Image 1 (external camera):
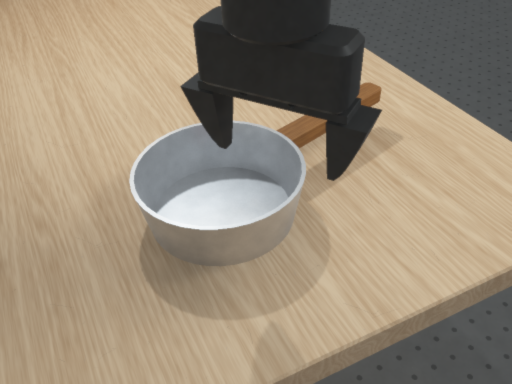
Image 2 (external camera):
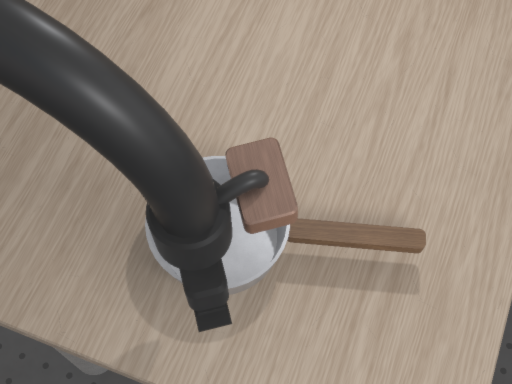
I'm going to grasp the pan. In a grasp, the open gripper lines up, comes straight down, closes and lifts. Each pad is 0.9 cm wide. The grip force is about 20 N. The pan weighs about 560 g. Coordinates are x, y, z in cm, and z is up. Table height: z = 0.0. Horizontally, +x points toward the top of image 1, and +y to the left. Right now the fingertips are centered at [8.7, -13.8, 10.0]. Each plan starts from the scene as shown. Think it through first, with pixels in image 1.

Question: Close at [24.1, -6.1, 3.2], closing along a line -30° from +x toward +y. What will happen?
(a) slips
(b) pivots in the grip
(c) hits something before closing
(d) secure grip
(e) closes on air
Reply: Open fingertips: [173, 144] and [218, 106]
Their height above the table: 3.2 cm
Way in: a finger hits the pan at [171, 132].
Answer: c

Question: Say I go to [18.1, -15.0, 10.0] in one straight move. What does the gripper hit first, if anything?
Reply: Path of the gripper's tip: [277, 160] to [288, 92]
Height above the table: 10.0 cm to 10.0 cm
Nothing is in the way.
Answer: Nothing
